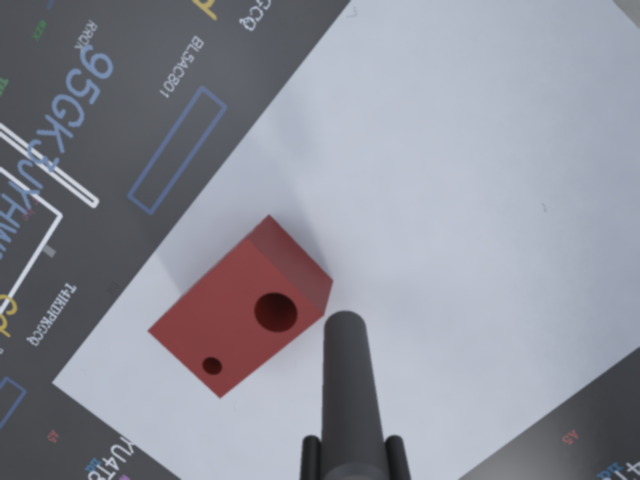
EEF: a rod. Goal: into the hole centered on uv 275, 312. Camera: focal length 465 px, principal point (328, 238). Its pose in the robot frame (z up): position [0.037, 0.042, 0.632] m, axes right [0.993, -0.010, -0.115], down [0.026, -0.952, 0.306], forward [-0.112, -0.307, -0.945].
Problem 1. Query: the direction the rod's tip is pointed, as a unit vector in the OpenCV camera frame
[0.00, -0.31, 0.95]
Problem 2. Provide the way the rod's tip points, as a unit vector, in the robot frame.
[-0.11, 0.00, -0.99]
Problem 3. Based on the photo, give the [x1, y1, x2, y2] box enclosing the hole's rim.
[254, 292, 297, 332]
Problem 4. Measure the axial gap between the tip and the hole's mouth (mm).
4.6 mm
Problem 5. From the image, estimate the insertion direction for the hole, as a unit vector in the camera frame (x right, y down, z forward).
[0.11, -0.31, 0.95]
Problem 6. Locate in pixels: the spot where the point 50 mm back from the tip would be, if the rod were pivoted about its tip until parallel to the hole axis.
(332, 402)
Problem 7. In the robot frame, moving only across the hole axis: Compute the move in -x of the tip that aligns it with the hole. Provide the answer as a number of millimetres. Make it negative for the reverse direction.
31.0
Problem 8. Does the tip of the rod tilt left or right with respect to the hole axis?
Left
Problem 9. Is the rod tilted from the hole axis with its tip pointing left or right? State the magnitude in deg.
Left, 6.3°
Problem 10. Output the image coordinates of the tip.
(344, 327)
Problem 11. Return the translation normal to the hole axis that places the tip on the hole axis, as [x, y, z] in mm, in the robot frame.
[-31.0, 3.2, 0.0]
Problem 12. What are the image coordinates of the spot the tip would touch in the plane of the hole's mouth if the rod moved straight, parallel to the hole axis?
(345, 322)
